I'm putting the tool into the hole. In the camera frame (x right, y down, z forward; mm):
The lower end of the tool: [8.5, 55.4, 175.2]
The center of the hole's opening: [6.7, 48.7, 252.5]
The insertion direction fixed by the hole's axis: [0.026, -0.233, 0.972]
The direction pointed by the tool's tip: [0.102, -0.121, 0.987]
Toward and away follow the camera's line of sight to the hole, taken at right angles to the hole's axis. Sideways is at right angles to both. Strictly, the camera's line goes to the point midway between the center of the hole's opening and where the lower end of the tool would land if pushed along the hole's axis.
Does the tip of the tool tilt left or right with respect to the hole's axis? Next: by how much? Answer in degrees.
Right, 4 deg
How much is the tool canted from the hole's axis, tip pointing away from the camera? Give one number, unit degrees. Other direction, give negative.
7
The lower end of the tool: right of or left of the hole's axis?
Right
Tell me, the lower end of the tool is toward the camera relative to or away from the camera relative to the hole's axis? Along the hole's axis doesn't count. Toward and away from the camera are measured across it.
Toward
